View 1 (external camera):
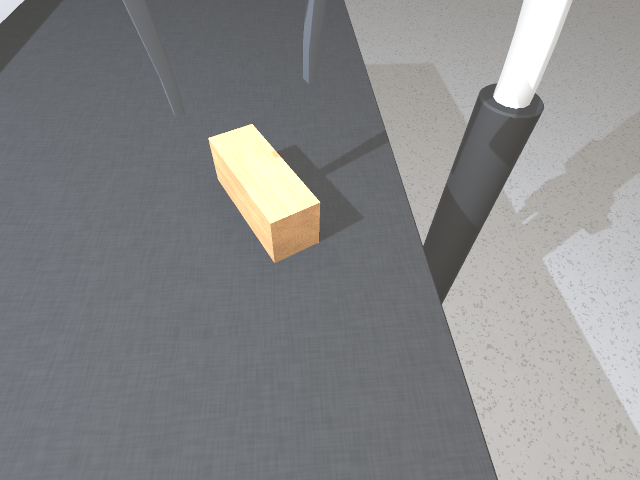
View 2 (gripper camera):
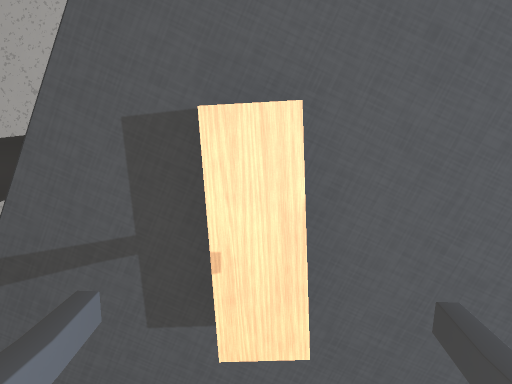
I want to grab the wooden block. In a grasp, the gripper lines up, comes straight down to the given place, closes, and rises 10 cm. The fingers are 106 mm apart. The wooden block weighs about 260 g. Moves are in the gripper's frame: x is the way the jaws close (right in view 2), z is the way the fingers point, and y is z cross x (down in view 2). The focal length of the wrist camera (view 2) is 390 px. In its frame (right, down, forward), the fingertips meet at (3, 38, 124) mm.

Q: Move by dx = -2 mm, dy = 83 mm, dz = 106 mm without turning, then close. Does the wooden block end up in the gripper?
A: No.

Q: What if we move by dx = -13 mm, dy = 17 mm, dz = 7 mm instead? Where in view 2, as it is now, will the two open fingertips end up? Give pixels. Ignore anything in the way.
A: (76, 341) and (382, 352)

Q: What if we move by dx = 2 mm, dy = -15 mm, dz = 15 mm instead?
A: (122, 245) and (427, 253)
